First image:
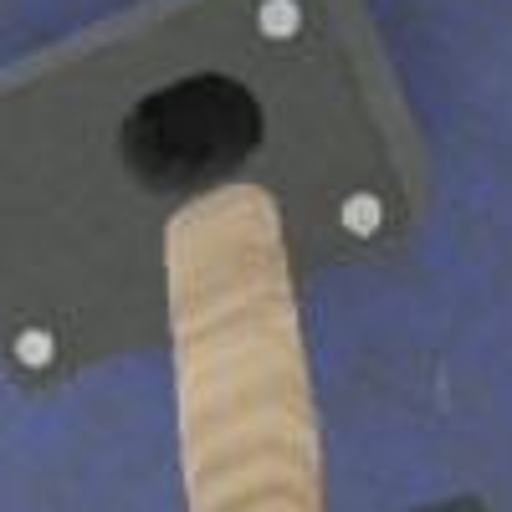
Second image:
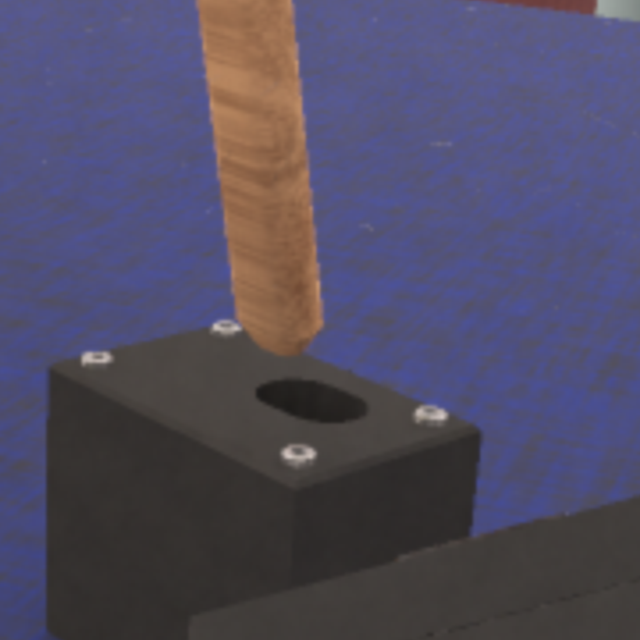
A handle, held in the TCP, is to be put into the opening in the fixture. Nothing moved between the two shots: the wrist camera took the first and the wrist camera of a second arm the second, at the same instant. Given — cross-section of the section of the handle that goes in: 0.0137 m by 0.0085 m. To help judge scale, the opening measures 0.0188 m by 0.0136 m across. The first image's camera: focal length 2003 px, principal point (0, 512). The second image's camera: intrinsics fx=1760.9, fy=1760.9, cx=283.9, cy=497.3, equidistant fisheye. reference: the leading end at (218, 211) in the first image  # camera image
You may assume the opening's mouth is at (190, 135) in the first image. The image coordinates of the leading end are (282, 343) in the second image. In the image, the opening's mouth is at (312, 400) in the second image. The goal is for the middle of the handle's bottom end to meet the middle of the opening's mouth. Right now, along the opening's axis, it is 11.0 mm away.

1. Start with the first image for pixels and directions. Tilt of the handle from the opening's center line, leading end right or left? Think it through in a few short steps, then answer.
Leading end at (218, 211)
50 mm back along its center line: (247, 430)
If it were straight, that would be at (161, 331)
The difference has a component of 88.1 px right
At about 10.1 px/mm, that's 88.1 / 10.1 = 8.7 mm
Its tail end leans asin(8.7 / 50) = 10° that way, so its leading end points left
So: left
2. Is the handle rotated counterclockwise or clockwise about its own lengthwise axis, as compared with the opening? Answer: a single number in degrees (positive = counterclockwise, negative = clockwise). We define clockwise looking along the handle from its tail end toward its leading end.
3
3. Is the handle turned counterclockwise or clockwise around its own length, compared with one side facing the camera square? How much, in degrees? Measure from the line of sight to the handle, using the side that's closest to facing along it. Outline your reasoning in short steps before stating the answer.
Across its leading end, its midline runs from (188, 226) to (249, 196)
Square to the camera, that would run from (185, 216) to (252, 206)
So it's rolled about 20° counterclockwise
So: counterclockwise, 20 degrees
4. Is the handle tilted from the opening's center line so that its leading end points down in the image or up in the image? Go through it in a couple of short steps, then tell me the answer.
Leading end at (218, 211)
50 mm back along its center line: (247, 430)
If it were straight, that would be at (161, 331)
The difference has a component of 98.5 px down in the image
At about 9.6 px/mm, that's 98.5 / 9.6 = 10.3 mm
Its tail end leans asin(10.3 / 50) = 12° that way, so its leading end points up in the image
So: up
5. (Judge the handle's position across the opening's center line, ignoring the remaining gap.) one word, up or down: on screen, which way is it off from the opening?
down
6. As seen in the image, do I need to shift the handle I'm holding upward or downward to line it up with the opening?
upward
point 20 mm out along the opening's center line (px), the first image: (168, 170)
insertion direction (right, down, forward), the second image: [-0.06, 0.91, 0.41]
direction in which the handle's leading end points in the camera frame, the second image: [0.09, 0.79, 0.60]
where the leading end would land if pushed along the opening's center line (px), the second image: (277, 415)
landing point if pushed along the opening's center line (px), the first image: (228, 190)
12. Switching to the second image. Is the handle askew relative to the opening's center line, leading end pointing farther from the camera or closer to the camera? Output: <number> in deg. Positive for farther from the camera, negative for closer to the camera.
13
